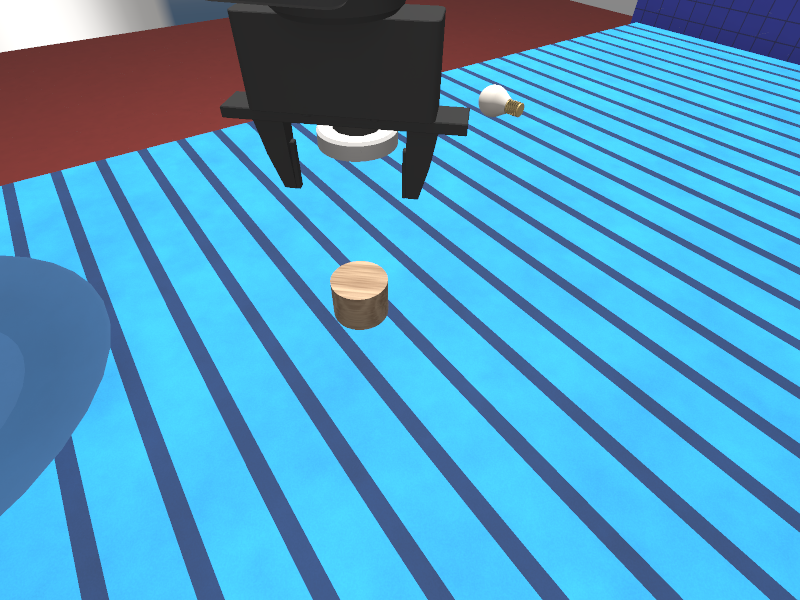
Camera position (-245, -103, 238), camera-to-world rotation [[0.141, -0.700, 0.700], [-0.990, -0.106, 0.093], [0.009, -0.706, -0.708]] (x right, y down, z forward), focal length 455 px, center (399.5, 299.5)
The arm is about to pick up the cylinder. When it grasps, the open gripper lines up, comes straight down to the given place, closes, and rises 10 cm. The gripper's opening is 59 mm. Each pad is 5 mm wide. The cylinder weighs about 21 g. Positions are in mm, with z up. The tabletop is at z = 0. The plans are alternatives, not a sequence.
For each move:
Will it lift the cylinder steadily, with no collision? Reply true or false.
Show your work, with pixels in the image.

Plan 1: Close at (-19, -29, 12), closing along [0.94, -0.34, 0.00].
Open fingertips: (315, 318) and (360, 267)
Their height above the table: 12 mm
Way in: clear.
The fingers overlap it by 18 mm from their tips.
They meet a corner or a slope.
That's too steep for friction to hold.
Answer: false

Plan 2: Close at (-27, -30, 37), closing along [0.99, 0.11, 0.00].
Open fingertips: (328, 303) and (340, 243)
Their height above the table: 37 mm
Way in: clear.
Between the pads: nothing. They close 8 mm short of it.
Answer: false

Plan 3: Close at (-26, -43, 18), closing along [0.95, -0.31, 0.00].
Open fingertips: (332, 322) and (376, 268)
Their height above the table: 18 mm
Way in: clear.
The fingers overlap it by 12 mm from their tips.
Width at the pads: 38 mm
Once gripped, the pads press on it head-on.
Weight: about 21 g
Center of mass: (360, 295), 2 mm horizontally from the middle of where it's gripped
The pads can hold that.
Answer: true

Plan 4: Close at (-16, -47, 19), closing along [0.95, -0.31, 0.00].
Open fingertips: (341, 310) and (383, 259)
Their height above the table: 19 mm
Way in: clear.
The fingers overlap it by 10 mm from their tips.
Width at the pads: 38 mm
Once gripped, the pads press on it head-on.
Weight: about 21 g
Center of mass: (360, 295), 2 mm horizontally from the middle of where it's gripped
The pads can hold that.
Answer: true

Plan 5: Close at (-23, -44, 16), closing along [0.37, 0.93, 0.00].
Open fingertips: (324, 278) and (394, 308)
Their height above the table: 16 mm
Way in: clear.
The fingers overlap it by 13 mm from their tips.
Width at the pads: 38 mm
Once gripped, the pads press on it head-on.
Weight: about 21 g
Center of mass: (360, 295), 0 mm horizontally from the middle of where it's gripped
The pads can hold that.
Answer: true

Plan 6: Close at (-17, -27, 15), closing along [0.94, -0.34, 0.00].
Open fingertips: (312, 313) and (358, 262)
Their height above the table: 15 mm
Way in: clear.
The fingers overlap it by 15 mm from their tips.
They meet a corner or a slope.
That's too steep for friction to hold.
Answer: false

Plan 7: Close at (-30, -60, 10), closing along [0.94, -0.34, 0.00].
Open fingertips: (357, 337) and (399, 283)
Their height above the table: 10 mm
Way in: clear.
The fingers overlap it by 19 mm from their tips.
They meet a corner or a slope.
That's too steep for friction to hold.
Answer: false

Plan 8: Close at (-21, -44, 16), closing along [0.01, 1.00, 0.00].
Open fingertips: (318, 286) and (400, 296)
Their height above the table: 16 mm
Way in: clear.
The fingers overlap it by 14 mm from their tips.
Width at the pads: 38 mm
Once gripped, the pads press on it head-on.
Weight: about 21 g
Center of mass: (360, 295), 2 mm horizontally from the middle of where it's gripped
The pads can hold that.
Answer: true
